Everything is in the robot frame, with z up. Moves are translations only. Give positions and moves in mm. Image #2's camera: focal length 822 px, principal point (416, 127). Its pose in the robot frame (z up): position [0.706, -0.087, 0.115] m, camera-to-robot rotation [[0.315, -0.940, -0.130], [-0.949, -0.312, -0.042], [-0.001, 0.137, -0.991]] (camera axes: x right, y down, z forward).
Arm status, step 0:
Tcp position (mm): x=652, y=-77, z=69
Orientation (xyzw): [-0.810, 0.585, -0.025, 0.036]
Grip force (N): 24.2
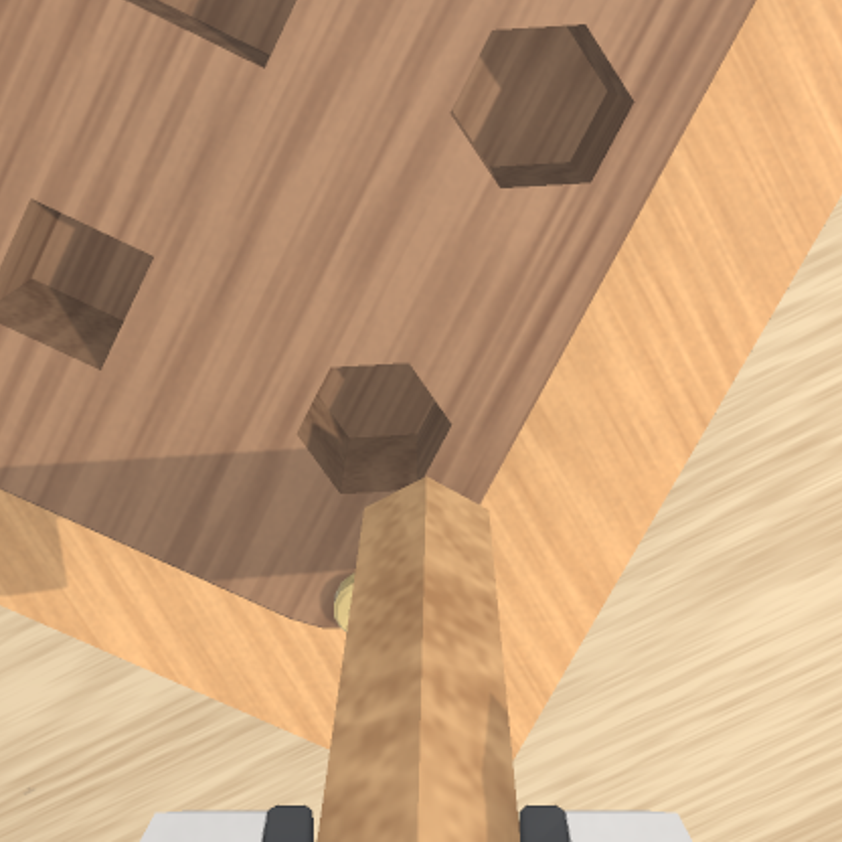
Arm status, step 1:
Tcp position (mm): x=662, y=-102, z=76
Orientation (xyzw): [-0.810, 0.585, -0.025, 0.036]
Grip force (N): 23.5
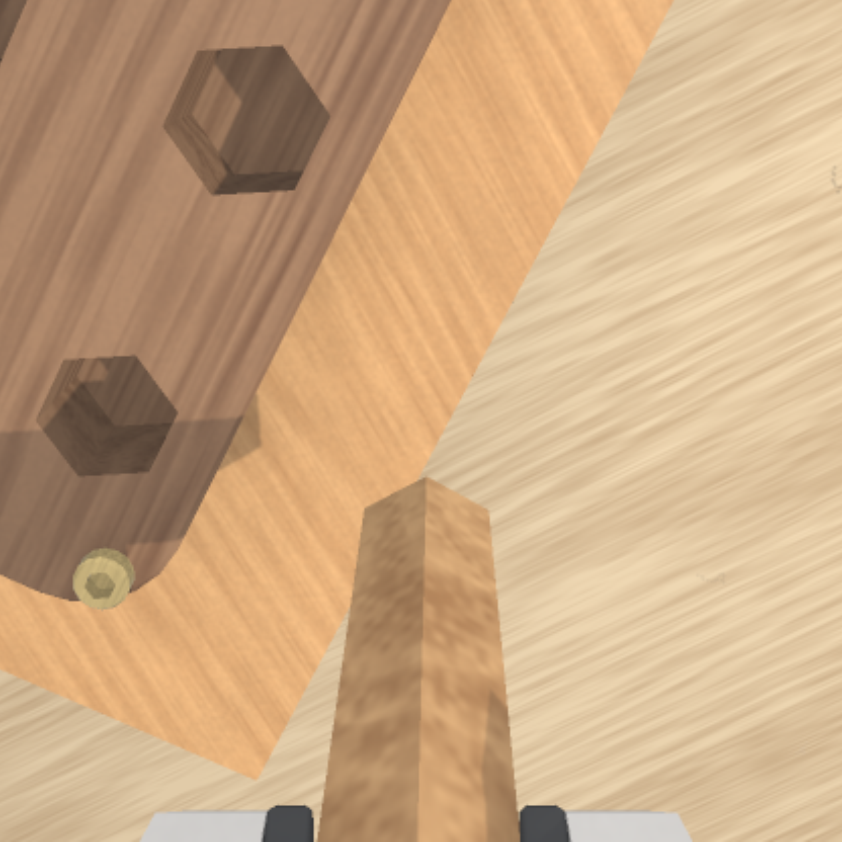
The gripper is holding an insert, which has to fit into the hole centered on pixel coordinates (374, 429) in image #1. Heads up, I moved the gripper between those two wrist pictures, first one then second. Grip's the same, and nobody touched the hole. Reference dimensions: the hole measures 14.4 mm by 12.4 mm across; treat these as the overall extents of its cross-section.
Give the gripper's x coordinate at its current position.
662 mm
